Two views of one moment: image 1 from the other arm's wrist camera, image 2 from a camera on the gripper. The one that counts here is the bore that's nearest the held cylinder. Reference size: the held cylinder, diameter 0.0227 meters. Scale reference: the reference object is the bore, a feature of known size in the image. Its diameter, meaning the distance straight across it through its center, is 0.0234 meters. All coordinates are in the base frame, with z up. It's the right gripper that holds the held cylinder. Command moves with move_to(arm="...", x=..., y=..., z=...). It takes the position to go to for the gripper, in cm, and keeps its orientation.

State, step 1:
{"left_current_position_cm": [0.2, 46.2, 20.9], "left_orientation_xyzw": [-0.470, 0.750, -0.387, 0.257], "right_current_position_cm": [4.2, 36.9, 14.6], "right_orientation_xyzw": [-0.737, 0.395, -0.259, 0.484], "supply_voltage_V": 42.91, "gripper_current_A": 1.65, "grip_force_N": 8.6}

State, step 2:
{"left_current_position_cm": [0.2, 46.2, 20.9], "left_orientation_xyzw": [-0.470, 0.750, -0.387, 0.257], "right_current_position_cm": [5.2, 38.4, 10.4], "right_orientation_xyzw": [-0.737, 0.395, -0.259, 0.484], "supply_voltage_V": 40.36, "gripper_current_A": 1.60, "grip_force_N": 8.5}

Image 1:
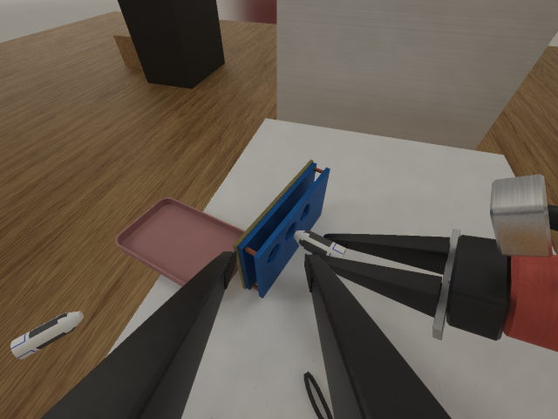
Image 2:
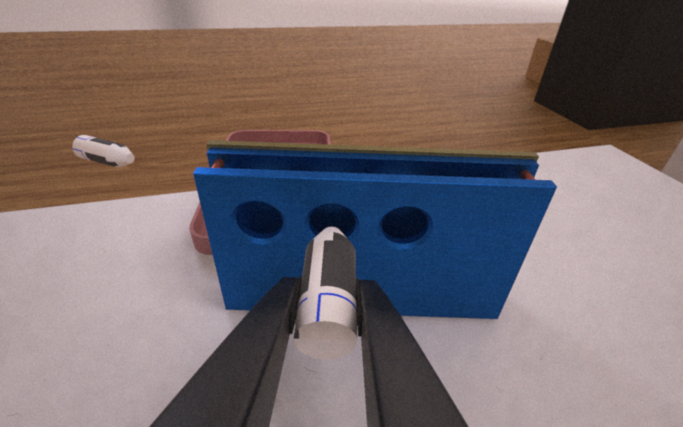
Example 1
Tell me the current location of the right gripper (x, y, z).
[5.2, 38.4, 10.4]
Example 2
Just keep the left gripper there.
move_to(arm="left", x=0.2, y=46.2, z=20.9)
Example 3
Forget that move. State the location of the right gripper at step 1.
[4.2, 36.9, 14.6]
